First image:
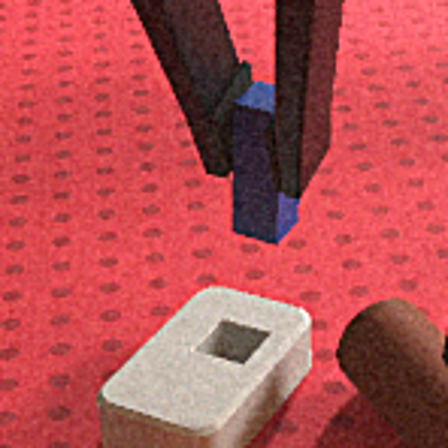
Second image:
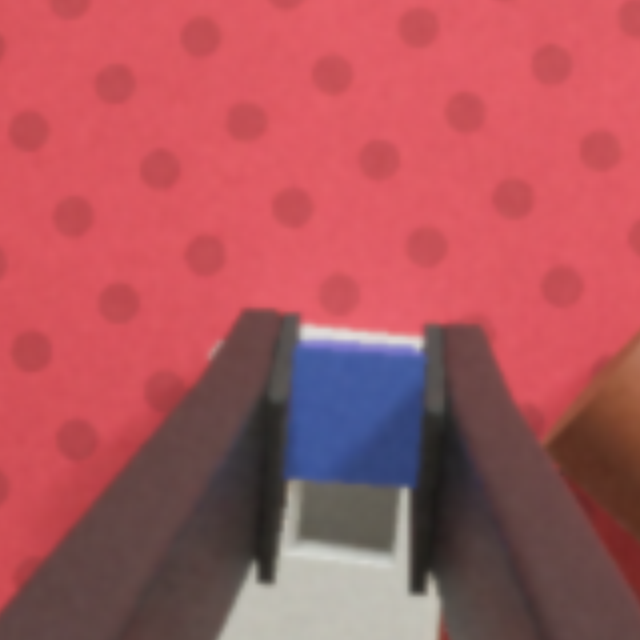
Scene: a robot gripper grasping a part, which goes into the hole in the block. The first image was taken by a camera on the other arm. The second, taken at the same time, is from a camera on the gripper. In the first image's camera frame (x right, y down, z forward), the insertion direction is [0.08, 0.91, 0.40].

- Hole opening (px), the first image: (232, 341)
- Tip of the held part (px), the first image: (264, 226)
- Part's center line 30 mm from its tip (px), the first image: (269, 109)
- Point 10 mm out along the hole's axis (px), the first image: (229, 304)
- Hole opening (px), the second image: (344, 502)
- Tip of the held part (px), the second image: (357, 394)
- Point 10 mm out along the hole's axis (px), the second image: (335, 512)
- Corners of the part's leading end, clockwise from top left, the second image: (308, 337), (414, 344), (406, 452), (299, 444)
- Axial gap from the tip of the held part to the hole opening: 23.0 mm
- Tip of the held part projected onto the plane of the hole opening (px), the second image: (374, 384)
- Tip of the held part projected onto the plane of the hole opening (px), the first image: (268, 311)

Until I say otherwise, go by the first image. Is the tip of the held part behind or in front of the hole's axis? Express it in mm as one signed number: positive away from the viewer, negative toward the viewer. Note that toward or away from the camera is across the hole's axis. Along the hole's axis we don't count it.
10.8

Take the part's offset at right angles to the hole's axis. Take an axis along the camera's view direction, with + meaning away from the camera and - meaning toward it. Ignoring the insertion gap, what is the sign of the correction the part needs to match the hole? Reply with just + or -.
-

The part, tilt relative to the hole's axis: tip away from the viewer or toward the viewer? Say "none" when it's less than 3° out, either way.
none

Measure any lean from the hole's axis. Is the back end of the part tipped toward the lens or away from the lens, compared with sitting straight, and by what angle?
Toward the lens, 2°

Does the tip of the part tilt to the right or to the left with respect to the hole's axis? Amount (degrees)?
Left, 4°

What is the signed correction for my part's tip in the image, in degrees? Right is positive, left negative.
4°

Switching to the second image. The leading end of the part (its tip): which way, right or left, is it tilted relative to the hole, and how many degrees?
Left, 5°

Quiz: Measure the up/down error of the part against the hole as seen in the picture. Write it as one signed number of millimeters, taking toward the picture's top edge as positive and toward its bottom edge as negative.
+13.5 mm
